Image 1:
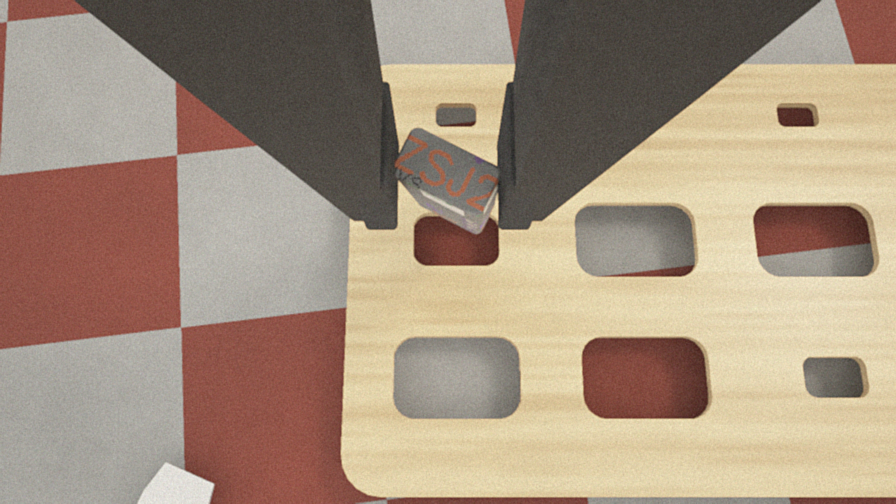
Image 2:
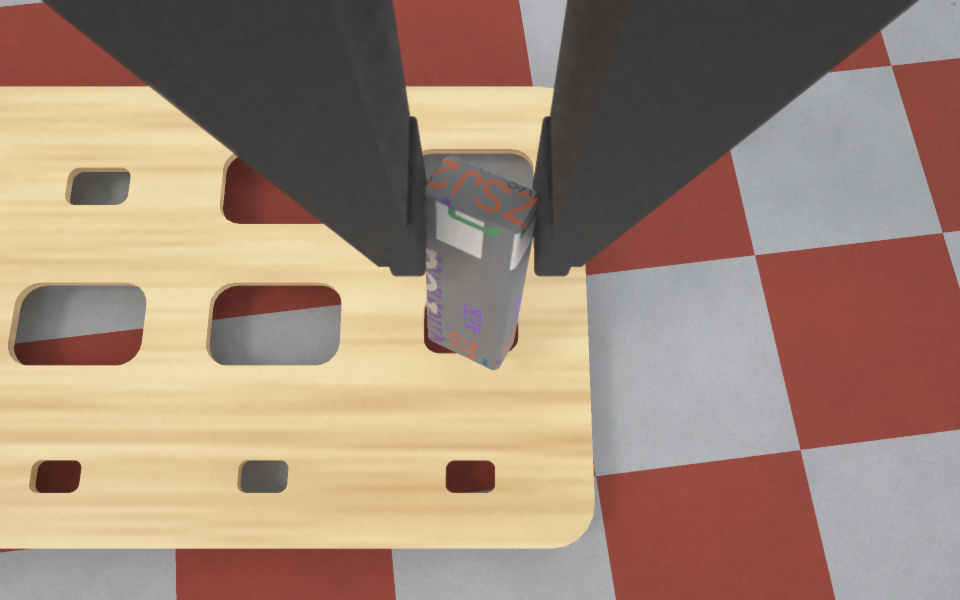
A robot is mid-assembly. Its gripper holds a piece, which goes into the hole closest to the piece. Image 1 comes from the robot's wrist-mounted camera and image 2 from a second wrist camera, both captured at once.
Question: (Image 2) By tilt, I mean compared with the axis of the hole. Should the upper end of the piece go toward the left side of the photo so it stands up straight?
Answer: Yes

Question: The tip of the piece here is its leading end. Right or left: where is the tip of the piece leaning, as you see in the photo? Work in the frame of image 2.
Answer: left

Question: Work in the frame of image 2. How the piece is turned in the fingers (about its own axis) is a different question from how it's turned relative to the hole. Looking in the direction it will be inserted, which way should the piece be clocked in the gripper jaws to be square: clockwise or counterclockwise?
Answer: Counterclockwise

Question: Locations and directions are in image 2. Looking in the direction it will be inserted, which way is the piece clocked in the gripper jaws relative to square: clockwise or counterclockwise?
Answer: Clockwise

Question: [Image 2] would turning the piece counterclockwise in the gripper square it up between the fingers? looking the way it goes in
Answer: yes

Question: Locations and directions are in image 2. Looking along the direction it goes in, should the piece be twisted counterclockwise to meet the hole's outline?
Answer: Yes.

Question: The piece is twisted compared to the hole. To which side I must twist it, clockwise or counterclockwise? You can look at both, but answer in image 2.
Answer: Counterclockwise

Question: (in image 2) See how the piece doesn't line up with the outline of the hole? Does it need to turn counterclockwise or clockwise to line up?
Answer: counterclockwise

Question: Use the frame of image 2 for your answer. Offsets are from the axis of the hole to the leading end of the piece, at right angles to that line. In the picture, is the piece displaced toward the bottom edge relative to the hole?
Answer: Yes

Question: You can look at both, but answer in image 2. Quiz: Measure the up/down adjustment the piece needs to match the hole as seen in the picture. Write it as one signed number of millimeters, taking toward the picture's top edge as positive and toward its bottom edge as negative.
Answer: +6.5 mm

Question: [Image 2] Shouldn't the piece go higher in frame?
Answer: Yes

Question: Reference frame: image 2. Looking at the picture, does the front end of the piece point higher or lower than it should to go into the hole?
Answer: lower

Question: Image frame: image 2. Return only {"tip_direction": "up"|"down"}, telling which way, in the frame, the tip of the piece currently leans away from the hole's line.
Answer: {"tip_direction": "down"}
